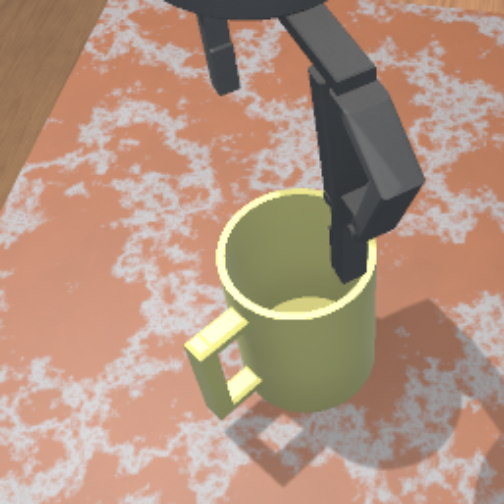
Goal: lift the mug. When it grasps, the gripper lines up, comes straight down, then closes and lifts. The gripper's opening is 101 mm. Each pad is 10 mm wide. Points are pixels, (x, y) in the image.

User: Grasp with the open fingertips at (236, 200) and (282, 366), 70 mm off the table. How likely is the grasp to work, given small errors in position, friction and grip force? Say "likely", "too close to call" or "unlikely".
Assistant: too close to call
